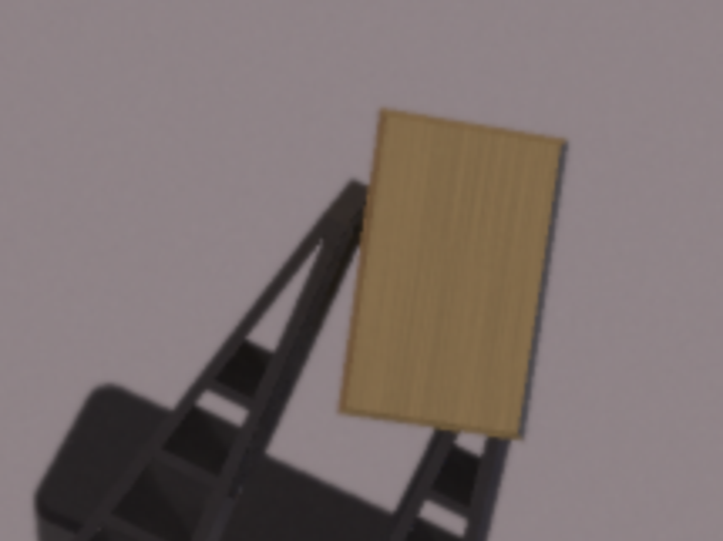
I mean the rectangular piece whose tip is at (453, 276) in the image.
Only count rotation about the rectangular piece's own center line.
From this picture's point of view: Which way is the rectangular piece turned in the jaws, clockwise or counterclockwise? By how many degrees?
Counterclockwise, 18°
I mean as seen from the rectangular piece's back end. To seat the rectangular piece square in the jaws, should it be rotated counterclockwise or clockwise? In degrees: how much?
Counterclockwise, 18°
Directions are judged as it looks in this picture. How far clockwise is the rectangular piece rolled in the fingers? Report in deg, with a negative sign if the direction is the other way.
-18
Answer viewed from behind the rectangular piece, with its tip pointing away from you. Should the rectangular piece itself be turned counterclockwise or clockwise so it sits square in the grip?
Counterclockwise
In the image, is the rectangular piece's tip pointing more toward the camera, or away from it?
Toward
